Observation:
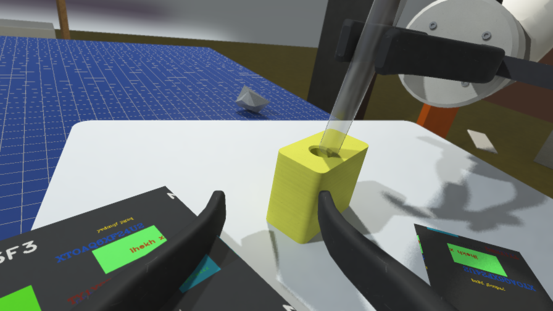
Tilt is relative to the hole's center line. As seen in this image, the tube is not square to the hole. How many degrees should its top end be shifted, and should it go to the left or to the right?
5 degrees, to the left

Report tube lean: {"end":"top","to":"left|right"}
{"end":"top","to":"right"}

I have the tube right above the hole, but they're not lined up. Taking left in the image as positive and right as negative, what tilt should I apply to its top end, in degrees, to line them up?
5°

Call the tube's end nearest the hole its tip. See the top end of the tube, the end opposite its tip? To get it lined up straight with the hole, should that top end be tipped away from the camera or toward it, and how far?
Away from the camera, 17 degrees.

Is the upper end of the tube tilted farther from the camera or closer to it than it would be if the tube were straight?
closer

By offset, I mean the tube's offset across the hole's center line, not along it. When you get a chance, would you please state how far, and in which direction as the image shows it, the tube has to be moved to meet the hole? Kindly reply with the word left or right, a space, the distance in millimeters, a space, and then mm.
left 3.6 mm
